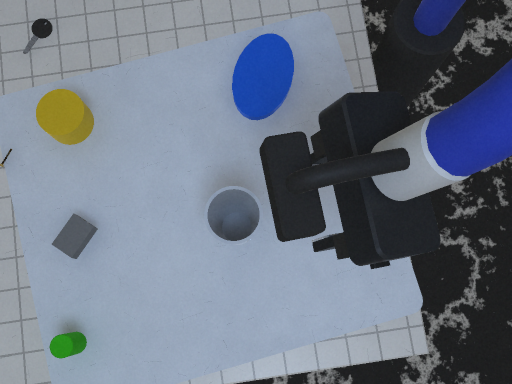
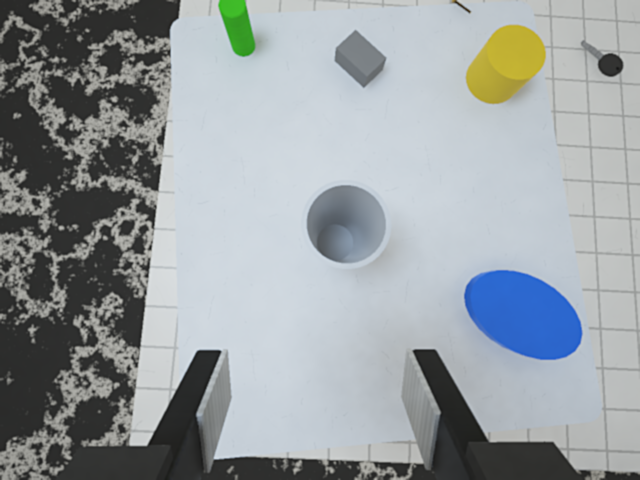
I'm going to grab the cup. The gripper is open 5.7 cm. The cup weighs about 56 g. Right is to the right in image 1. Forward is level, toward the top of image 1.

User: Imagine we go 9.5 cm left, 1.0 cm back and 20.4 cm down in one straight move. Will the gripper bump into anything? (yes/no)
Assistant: yes
